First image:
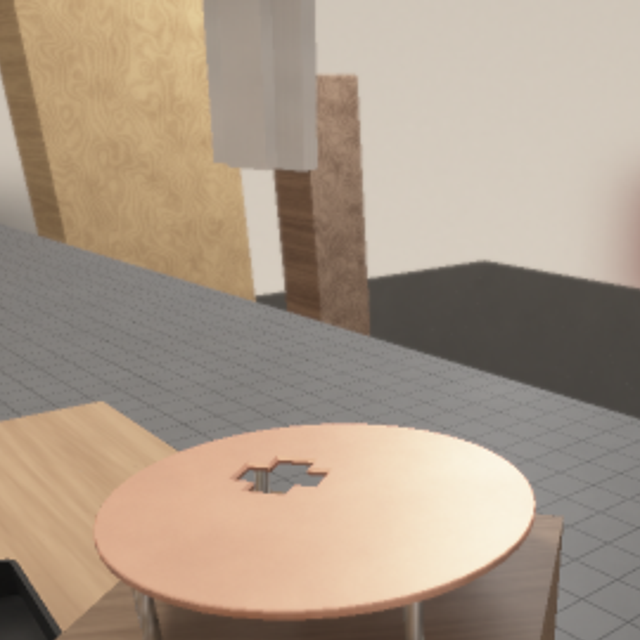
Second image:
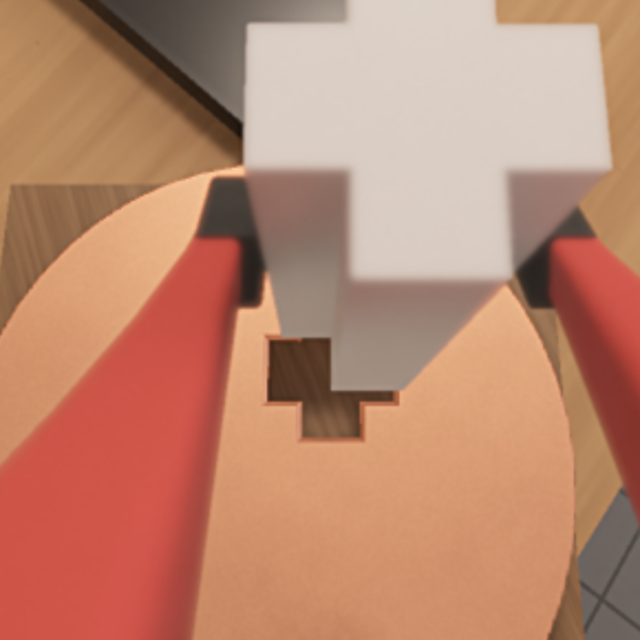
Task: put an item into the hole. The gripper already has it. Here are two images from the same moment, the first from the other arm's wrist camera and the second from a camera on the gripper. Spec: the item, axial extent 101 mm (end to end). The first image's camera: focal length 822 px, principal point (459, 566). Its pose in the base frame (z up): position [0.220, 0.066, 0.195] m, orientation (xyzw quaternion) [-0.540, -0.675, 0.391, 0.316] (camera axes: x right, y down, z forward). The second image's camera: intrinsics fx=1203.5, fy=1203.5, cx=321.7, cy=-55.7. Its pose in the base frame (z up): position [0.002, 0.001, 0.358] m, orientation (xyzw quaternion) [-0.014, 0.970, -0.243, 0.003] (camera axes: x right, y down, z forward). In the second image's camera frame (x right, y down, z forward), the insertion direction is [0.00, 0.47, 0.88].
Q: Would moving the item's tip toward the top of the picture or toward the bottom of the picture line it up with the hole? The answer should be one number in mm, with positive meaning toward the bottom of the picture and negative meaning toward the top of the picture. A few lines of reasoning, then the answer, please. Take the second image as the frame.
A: Lower end at (366, 300), hole at (330, 369)
Gap along the axis ≈ 86.3 mm
Pushed straight in, it lands at (352, 387)
Its miss has a component of 17.9 px toward the bottom of the picture
Scale that way ≈ 5.04 px/mm
Offset = 17.9 / 5.04 = 3.6 mm
Final answer: -3.6
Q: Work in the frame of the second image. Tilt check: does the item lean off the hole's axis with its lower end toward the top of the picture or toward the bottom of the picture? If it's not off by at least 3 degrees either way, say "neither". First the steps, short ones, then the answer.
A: Lower end at (366, 300)
50 mm back along its center line: (385, 235)
If it were straight, that would be at (381, 203)
The difference has a component of 31.6 px toward the bottom of the picture
At about 9.19 px/mm, that's 31.6 / 9.19 = 3.4 mm
Its upper end leans asin(3.4 / 50) = 4° that way, so its lower end points toward the top of the picture
Final answer: Up
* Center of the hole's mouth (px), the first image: (280, 474)
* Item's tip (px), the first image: (266, 165)
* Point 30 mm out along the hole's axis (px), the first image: (270, 379)
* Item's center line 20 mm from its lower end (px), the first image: (262, 77)
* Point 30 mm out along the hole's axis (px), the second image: (331, 344)
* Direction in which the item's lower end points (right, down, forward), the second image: [-0.01, 0.41, 0.91]
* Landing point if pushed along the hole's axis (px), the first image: (296, 469)
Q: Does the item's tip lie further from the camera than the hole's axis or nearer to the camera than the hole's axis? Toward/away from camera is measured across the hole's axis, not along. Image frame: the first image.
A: Further
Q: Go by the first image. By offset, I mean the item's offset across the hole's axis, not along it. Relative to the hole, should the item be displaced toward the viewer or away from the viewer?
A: Toward the viewer
